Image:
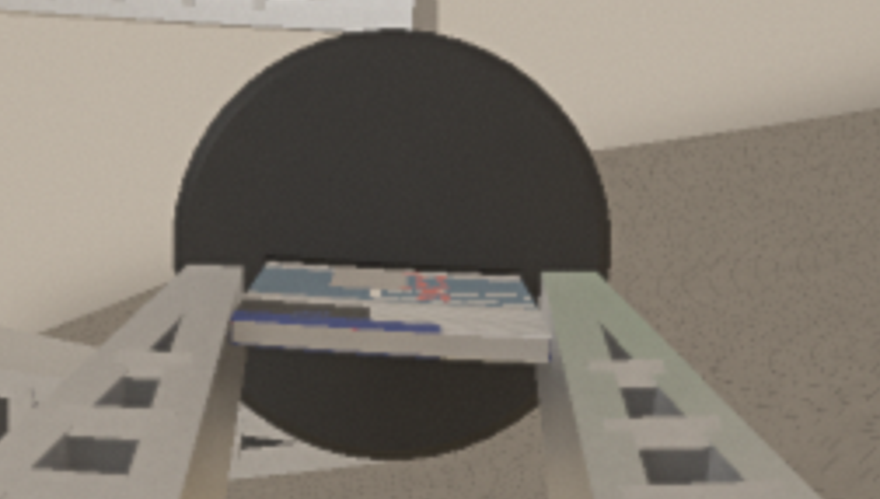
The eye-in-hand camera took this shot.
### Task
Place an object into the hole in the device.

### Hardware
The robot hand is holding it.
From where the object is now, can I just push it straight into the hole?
Yes. It's lined up and straight, so guide it straight in.
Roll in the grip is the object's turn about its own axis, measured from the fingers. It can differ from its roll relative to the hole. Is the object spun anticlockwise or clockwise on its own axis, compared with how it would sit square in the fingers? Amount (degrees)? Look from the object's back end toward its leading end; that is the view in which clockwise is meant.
Clockwise, 2°
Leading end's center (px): (392, 280)
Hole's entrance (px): (392, 279)
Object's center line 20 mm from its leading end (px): (391, 315)
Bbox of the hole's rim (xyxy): [266, 258, 519, 298]
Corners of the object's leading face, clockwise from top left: (268, 261), (518, 276), (517, 297), (267, 283)
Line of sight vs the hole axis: 8°
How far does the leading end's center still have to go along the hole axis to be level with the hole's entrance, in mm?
Unclear when looking along the axis: probably 0 to 7 mm. A look from the side would help.
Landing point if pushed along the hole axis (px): (393, 277)
